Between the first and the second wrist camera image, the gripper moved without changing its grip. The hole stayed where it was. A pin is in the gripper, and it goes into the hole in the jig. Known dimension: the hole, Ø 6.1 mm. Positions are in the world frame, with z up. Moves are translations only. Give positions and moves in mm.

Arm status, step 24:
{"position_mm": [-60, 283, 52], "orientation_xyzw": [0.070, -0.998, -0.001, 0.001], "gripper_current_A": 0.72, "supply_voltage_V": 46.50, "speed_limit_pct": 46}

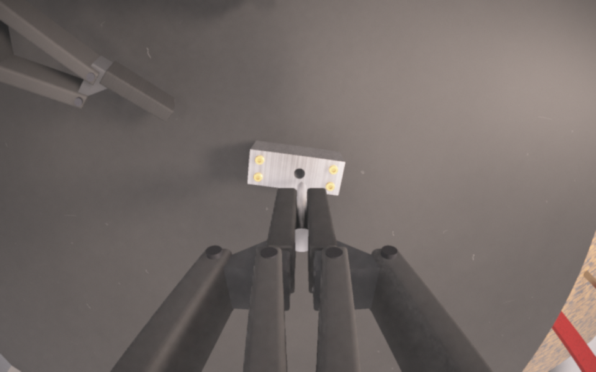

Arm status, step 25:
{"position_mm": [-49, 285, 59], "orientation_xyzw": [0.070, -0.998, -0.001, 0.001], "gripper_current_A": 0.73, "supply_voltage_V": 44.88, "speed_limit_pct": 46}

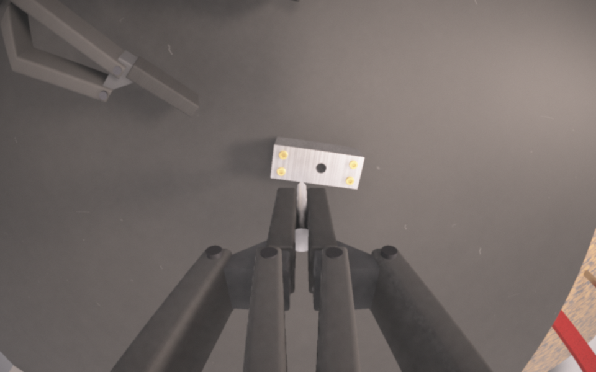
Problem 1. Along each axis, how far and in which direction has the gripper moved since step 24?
[11, 2, 7]
